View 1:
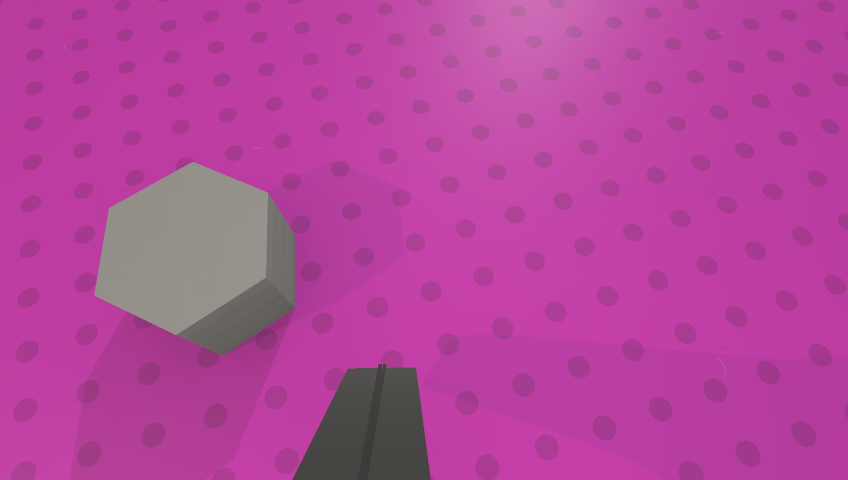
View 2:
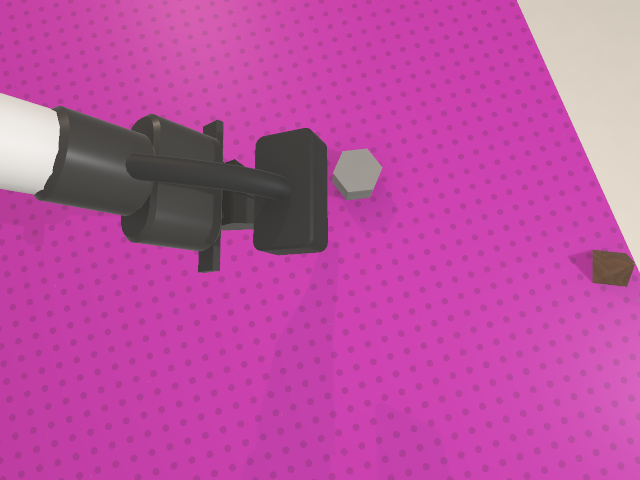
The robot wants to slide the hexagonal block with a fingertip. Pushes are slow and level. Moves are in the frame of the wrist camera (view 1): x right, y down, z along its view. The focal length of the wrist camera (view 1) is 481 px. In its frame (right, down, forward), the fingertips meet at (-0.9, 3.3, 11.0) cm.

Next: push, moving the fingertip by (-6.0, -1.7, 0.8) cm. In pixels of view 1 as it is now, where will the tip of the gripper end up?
(141, 308)

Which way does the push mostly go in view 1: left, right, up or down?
left

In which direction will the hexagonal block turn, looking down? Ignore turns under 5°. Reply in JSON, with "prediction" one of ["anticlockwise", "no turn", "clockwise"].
{"prediction": "clockwise"}

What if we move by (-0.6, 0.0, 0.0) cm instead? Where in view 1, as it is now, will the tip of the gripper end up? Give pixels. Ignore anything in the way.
(355, 386)

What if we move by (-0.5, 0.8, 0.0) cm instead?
(362, 423)

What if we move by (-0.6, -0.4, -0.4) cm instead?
(355, 374)

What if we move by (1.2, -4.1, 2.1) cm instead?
(434, 214)

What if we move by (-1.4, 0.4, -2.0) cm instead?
(296, 439)
